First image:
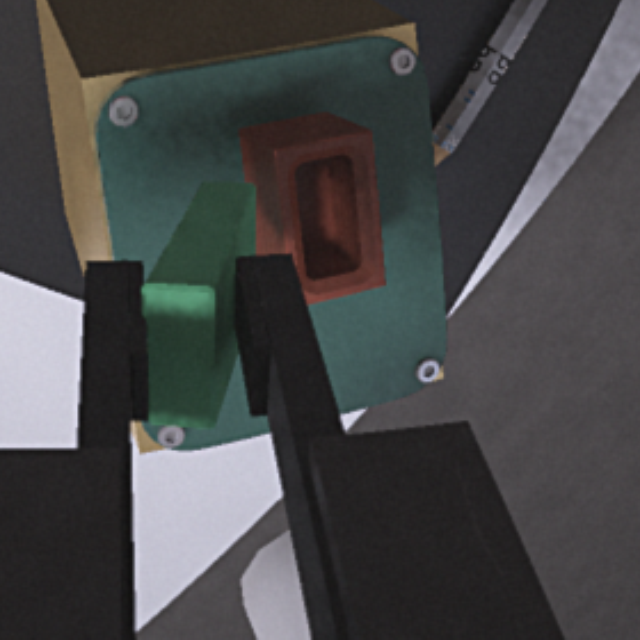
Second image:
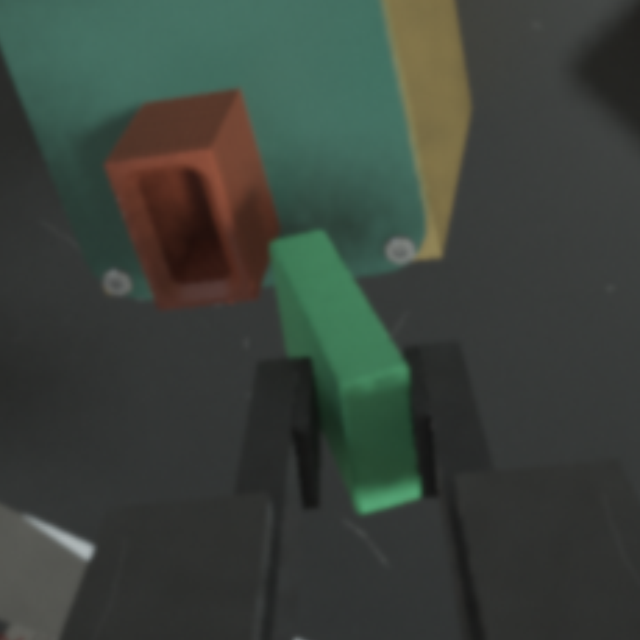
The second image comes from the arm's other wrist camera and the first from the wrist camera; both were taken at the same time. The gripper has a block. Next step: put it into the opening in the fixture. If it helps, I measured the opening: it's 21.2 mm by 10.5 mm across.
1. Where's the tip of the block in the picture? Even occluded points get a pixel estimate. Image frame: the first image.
[229, 240]
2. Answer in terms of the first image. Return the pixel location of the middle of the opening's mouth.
[333, 221]
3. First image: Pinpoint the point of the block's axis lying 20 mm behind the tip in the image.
[206, 296]
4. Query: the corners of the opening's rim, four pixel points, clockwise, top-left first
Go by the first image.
[297, 166], [355, 154], [367, 272], [310, 286]
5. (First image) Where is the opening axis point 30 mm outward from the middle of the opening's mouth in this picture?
[409, 273]
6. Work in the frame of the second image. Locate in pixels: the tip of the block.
[304, 291]
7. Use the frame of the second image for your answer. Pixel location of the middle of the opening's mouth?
[182, 235]
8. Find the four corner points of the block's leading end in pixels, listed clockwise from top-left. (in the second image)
[272, 243], [320, 231], [335, 337], [289, 349]
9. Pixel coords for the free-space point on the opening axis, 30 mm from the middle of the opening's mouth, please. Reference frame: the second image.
[126, 356]
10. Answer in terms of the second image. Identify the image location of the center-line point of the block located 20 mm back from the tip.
[341, 362]
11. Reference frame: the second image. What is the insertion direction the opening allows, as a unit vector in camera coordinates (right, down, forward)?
[0.13, -0.50, 0.86]
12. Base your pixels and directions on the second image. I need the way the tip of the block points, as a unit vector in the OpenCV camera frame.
[-0.27, -0.37, 0.89]
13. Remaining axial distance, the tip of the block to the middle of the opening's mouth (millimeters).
12 mm
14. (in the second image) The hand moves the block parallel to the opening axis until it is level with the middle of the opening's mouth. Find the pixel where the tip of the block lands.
[316, 244]
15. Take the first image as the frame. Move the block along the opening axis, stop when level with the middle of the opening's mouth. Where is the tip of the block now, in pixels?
[209, 219]
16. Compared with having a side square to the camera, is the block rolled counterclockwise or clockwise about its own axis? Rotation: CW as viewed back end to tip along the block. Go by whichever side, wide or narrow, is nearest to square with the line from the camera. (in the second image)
clockwise
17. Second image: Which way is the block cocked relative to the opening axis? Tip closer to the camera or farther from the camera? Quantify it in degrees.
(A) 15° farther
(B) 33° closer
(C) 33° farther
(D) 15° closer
A
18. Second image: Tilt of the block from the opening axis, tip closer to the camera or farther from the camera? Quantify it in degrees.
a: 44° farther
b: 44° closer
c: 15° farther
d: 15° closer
c
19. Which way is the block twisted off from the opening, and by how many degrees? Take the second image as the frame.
Clockwise, 6°
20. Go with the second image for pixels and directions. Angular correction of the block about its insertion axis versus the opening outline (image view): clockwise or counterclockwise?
counterclockwise
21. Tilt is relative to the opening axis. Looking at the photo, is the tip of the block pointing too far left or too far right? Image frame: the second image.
It's pointing too far left.
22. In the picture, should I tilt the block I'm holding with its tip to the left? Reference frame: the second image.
No
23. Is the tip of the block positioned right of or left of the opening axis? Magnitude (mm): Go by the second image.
20 mm right
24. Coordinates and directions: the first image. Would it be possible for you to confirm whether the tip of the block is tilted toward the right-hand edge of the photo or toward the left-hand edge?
It is tilted toward the right-hand edge.
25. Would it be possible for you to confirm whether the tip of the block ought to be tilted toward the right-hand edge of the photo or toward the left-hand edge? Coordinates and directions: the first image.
It ought to be tilted toward the left-hand edge.
